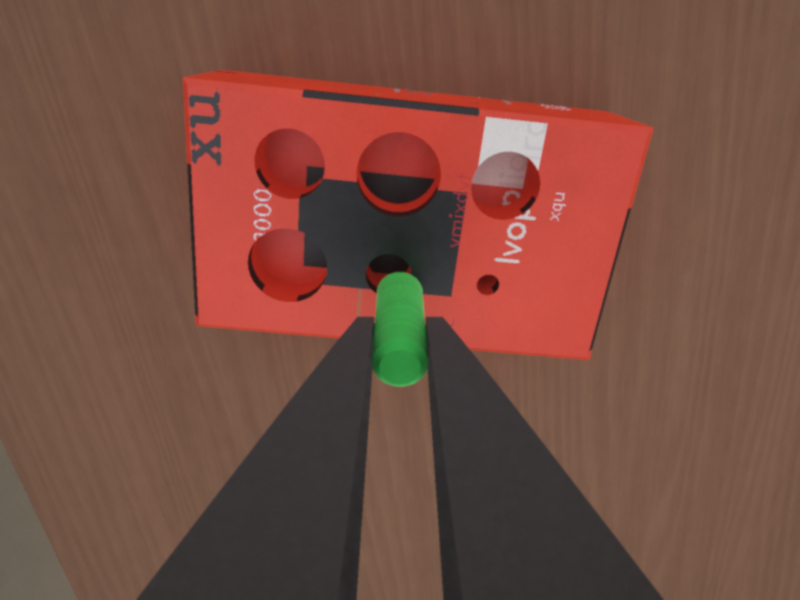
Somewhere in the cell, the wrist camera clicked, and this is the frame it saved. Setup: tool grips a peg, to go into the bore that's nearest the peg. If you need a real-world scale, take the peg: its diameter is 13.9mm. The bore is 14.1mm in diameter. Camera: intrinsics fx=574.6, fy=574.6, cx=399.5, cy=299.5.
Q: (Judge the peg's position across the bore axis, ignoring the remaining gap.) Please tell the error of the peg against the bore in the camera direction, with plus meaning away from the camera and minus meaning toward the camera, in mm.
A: +4.6 mm

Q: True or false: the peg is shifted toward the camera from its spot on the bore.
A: False

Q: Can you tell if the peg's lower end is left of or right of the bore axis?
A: right

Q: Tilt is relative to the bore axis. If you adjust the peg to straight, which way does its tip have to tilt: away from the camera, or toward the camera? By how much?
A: Away from the camera, 3 degrees

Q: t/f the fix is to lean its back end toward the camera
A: true
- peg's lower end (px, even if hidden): (399, 290)
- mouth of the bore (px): (388, 275)
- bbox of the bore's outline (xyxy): [365, 254, 411, 296]
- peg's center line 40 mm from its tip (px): (400, 362)

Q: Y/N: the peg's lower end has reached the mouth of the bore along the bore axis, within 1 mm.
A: yes
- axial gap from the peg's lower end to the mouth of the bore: 0.4 mm
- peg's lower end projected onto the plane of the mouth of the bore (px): (399, 289)
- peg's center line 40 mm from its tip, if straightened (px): (400, 355)
